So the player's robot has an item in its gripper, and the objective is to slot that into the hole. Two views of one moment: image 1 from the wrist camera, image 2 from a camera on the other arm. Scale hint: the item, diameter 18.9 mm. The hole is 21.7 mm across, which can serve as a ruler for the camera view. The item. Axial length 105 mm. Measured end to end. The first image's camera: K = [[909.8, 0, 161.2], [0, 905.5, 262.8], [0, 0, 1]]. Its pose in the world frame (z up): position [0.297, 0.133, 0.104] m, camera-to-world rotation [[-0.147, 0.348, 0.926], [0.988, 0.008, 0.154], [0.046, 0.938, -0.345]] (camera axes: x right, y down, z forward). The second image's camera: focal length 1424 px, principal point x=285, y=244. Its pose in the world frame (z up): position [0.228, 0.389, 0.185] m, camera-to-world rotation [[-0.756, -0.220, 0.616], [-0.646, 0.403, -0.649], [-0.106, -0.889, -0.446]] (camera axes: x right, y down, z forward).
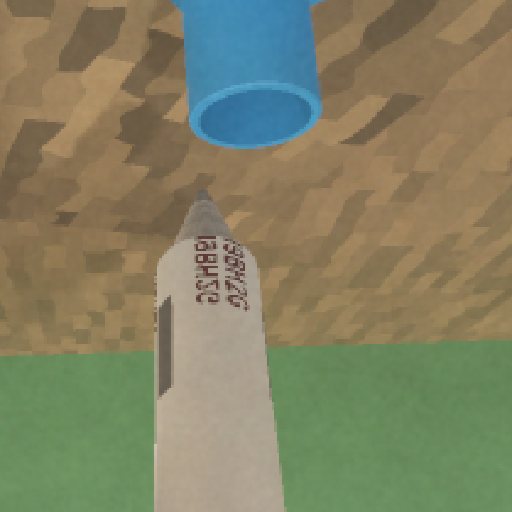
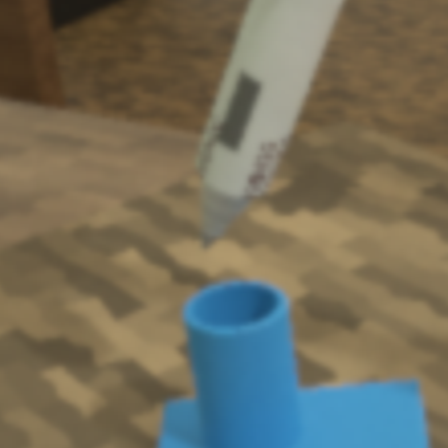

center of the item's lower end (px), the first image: x=202, y=192
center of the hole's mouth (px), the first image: x=255, y=118
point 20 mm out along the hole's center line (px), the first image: x=264, y=213
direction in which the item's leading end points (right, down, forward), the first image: [0.00, -0.68, 0.73]
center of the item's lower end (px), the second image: x=205, y=246
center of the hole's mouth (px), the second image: x=234, y=305
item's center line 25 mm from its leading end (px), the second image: x=234, y=170
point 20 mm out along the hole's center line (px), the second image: x=224, y=232
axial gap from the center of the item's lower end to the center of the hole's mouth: 8.5 mm
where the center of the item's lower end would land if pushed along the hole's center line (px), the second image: x=210, y=276
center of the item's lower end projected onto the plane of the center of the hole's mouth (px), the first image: x=200, y=155
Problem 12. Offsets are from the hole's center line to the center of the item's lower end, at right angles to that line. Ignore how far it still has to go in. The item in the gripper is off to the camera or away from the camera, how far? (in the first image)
Away from the camera, 13.3 mm.
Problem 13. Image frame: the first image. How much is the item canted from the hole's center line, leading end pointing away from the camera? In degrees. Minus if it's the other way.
27
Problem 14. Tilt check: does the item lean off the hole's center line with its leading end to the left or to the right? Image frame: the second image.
left
